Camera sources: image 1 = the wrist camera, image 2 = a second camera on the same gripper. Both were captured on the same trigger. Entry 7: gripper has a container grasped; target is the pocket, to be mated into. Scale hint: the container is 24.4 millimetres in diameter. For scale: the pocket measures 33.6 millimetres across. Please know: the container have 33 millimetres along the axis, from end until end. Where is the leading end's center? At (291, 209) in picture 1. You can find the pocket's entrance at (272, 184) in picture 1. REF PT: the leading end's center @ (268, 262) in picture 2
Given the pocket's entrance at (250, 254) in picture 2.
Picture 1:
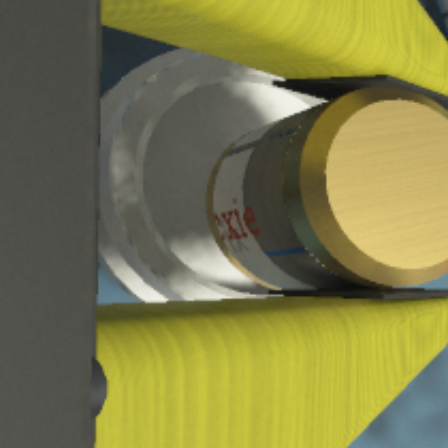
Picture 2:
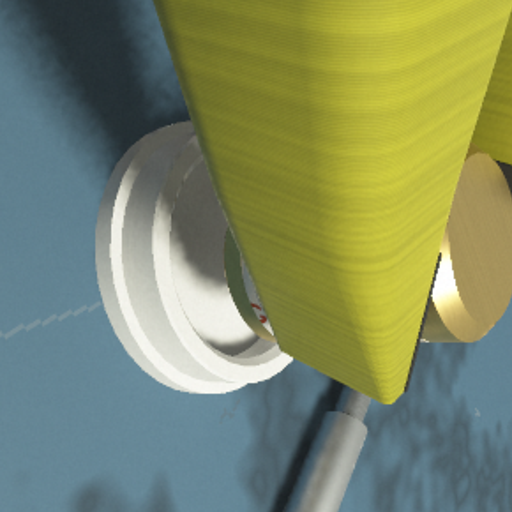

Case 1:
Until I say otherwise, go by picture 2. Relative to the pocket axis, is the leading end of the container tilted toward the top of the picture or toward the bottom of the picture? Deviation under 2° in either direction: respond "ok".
ok
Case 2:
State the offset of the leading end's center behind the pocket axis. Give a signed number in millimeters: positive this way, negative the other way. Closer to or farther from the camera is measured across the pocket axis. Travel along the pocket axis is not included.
-4.1
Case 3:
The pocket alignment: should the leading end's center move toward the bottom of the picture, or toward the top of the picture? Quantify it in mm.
Up, 1.5 mm
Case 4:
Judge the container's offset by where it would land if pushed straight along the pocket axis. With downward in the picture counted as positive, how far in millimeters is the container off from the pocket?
+1.5 mm
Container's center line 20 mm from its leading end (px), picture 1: (357, 195)
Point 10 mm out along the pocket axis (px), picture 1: (300, 177)
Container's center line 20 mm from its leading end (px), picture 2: (388, 250)
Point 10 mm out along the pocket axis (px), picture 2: (300, 248)
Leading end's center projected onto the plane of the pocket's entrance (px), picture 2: (234, 266)
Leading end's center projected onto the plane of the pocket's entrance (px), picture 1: (272, 213)
